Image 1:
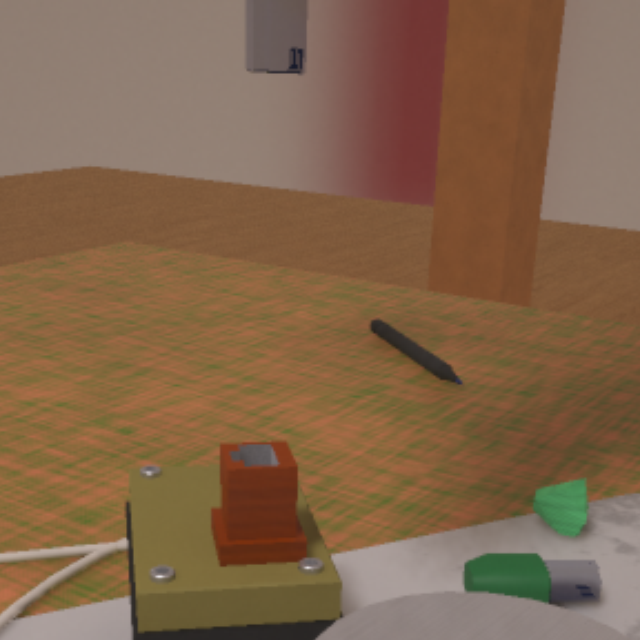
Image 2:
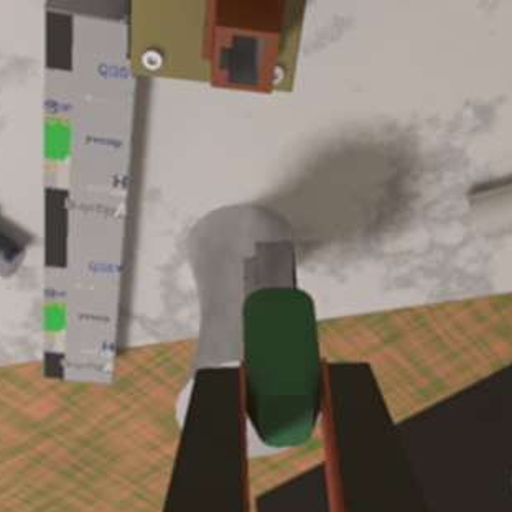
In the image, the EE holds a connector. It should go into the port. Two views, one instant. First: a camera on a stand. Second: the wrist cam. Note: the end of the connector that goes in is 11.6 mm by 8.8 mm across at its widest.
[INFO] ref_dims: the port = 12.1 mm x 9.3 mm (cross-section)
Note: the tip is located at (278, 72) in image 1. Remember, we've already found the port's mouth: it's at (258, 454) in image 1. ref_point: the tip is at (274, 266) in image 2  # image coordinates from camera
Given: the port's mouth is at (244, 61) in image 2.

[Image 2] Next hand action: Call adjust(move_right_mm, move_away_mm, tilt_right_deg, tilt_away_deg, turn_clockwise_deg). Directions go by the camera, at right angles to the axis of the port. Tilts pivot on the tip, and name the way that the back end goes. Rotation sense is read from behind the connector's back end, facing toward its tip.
adjust(-3.3, 0.1, 0, 0, 8)
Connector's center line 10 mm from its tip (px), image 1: (279, 10)
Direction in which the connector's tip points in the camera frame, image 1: [-0.02, 0.90, 0.44]
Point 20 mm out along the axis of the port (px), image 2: (247, 107)
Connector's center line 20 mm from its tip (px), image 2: (280, 345)
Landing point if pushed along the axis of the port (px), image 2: (259, 60)
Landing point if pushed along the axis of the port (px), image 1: (273, 453)
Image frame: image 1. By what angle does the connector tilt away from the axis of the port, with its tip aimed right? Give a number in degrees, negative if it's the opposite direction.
0
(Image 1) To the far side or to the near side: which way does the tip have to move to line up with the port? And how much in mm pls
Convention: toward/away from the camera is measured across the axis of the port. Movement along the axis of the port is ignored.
1.1 mm to the near side
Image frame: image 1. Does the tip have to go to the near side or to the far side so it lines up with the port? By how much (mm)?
1.1 mm to the near side
